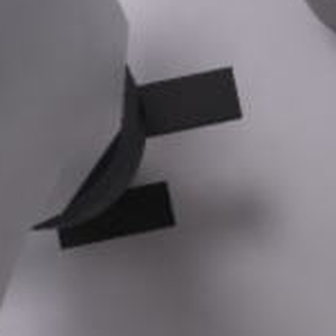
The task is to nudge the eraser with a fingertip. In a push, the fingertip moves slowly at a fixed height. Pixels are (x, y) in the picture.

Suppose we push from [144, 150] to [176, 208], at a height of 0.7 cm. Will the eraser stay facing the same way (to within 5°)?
No.
